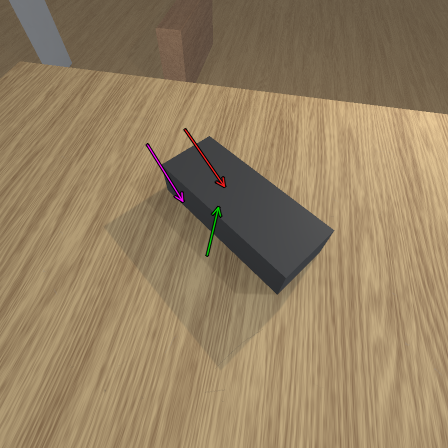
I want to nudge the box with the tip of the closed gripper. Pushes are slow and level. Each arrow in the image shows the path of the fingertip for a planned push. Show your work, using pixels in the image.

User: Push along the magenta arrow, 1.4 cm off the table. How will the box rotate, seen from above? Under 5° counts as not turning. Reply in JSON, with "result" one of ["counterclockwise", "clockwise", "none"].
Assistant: Center of mass: (240, 207)
Path: (147, 144) to (182, 201)
Looking along the push, its line passes 3.1 cm right of the center of mass.
Pushing on the right turns it counterclockwise.
Answer: {"result": "counterclockwise"}
